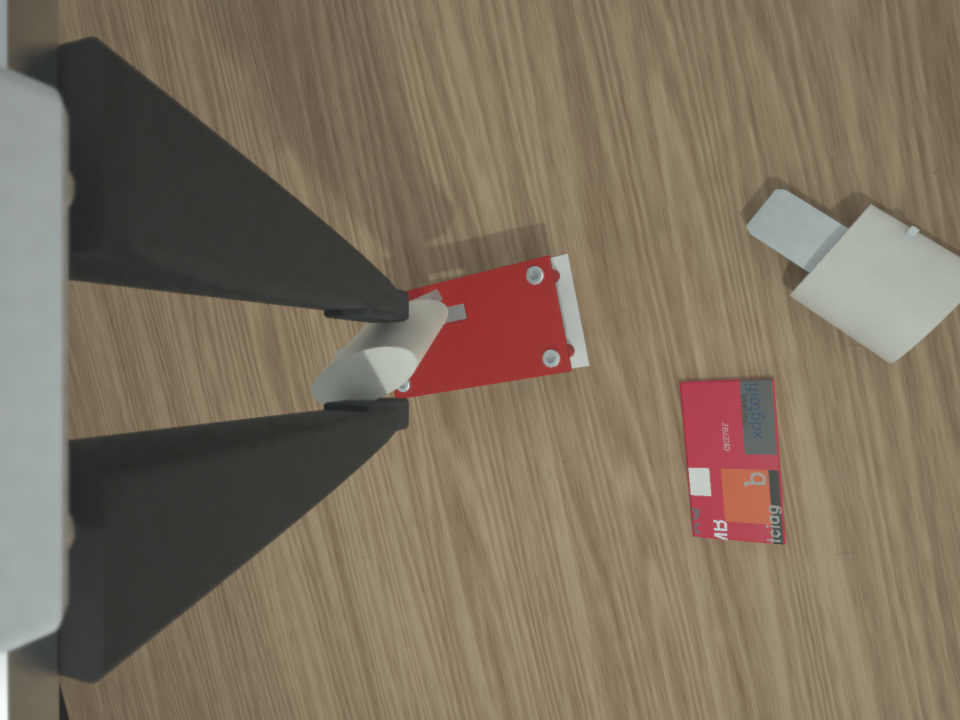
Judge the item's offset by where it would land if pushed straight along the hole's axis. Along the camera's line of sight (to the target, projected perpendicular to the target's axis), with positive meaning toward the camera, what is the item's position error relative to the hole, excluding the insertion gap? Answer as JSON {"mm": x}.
{"mm": 1}
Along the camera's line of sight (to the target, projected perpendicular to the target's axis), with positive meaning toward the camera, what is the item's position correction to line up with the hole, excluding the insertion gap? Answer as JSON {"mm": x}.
{"mm": -1}
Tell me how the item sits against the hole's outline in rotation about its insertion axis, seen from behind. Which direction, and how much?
Counterclockwise, 9 degrees
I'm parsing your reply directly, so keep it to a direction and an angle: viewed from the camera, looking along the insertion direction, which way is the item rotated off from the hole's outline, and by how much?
counterclockwise 9°
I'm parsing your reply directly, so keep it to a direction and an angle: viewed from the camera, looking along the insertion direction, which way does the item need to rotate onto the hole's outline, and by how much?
clockwise 9°
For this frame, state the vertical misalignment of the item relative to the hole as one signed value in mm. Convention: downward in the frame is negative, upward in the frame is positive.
+6 mm
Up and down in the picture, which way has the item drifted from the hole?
Up
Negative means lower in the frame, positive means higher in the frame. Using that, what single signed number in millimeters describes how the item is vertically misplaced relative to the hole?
+6 mm
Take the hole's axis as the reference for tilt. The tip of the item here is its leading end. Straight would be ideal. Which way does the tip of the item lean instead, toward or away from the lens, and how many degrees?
Away from the lens, 10°
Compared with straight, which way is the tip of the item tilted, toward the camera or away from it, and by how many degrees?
Away from the camera, 10°
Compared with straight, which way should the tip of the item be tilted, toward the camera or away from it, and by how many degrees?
Toward the camera, 10°
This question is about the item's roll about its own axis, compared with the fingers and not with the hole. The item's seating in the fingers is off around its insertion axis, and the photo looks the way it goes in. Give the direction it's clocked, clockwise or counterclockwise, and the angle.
counterclockwise, 22°
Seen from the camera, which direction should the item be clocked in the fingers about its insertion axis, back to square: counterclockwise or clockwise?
clockwise
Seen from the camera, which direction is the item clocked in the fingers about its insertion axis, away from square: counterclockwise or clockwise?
counterclockwise
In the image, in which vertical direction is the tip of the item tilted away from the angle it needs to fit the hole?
Up
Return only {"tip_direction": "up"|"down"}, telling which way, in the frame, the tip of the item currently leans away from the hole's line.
{"tip_direction": "up"}
